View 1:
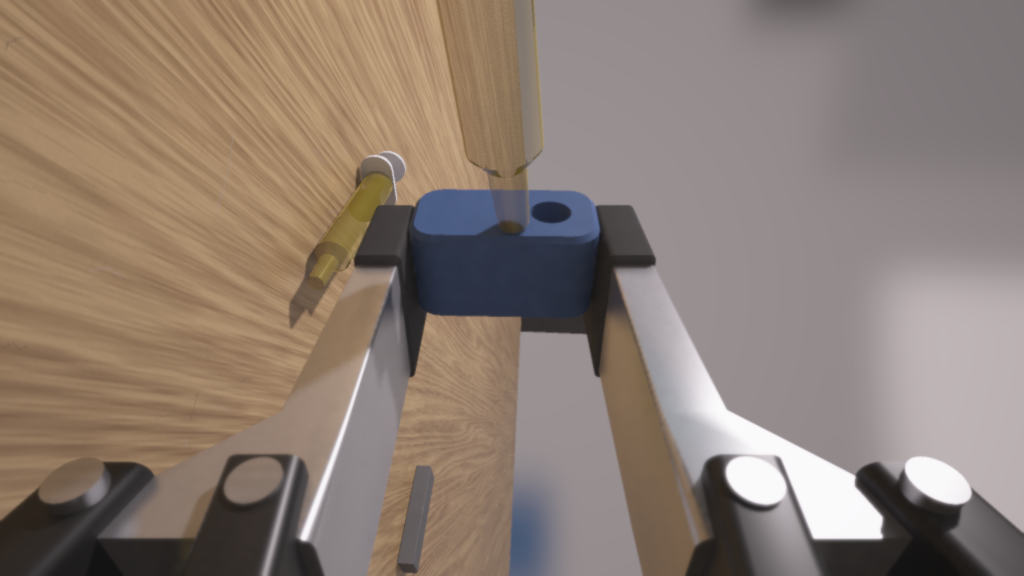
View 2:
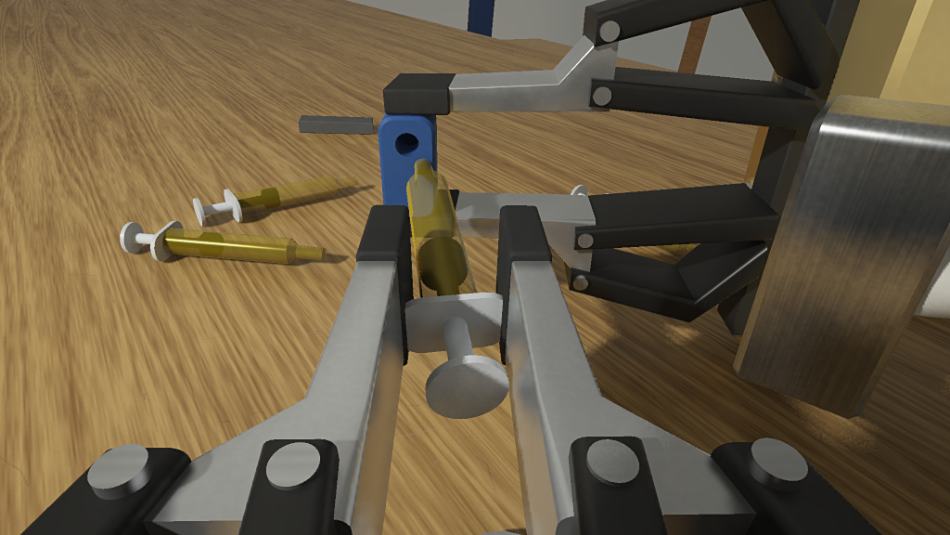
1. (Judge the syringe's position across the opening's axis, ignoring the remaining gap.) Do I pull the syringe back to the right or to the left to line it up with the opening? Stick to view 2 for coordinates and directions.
left

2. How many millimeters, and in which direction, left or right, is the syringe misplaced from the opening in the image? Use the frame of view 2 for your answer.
5.4 mm, right

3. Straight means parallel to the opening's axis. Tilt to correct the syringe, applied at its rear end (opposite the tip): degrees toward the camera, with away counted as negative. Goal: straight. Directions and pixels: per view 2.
4°

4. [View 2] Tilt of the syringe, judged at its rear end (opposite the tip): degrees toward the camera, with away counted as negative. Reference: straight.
-4°

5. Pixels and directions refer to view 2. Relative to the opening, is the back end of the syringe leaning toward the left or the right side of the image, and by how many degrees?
Toward the right side, 9 degrees

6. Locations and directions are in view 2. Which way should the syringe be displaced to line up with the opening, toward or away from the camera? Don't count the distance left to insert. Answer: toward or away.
toward

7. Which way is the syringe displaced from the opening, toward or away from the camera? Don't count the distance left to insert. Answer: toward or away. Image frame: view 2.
away
